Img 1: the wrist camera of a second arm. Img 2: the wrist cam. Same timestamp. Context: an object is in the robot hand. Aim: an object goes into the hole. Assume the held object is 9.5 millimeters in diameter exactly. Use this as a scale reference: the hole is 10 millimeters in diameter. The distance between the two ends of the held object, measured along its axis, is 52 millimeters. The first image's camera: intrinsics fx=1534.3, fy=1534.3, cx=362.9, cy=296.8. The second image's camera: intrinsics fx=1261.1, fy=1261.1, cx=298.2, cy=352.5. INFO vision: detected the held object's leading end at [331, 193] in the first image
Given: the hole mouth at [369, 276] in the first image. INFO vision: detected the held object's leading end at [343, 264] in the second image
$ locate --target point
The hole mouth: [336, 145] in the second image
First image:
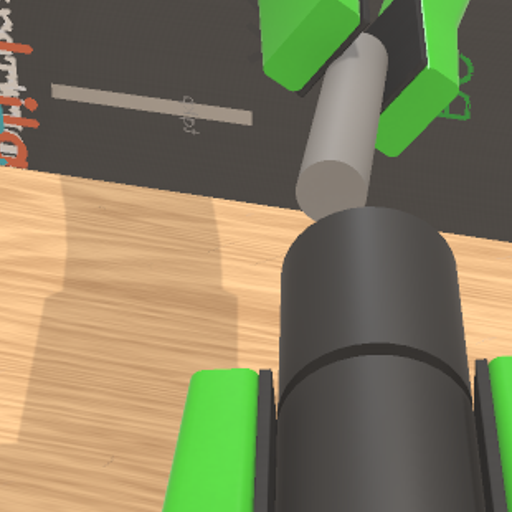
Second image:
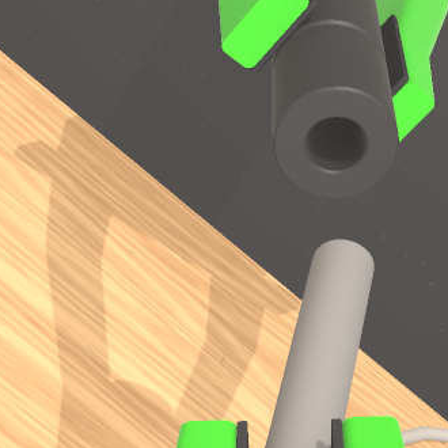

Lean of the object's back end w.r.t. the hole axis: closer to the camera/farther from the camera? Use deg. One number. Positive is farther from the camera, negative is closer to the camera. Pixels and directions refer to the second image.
4.1

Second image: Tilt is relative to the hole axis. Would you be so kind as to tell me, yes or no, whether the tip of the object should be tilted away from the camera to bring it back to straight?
Yes

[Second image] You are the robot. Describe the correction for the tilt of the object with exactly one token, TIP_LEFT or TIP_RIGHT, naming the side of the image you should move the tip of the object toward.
TIP_LEFT

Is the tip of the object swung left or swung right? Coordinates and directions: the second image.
It's swung right.

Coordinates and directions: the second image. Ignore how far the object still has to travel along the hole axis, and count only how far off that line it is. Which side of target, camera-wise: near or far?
Far.

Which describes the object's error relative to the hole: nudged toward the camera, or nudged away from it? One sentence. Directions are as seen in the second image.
It's nudged away from the camera.
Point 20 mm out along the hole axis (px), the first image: [364, 179]
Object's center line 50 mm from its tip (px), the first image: [357, 65]
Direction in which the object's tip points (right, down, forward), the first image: [-0.07, 0.47, -0.88]
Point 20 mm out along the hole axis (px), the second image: [341, 210]
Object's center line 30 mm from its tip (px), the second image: [312, 403]
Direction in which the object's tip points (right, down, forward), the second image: [0.17, -0.68, 0.71]
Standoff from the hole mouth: 25 mm
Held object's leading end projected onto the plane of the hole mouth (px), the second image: [336, 181]
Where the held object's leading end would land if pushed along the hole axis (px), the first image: [333, 311]

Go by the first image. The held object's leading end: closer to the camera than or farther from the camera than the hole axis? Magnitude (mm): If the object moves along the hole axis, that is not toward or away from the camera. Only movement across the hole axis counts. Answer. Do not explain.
Farther, 5 mm
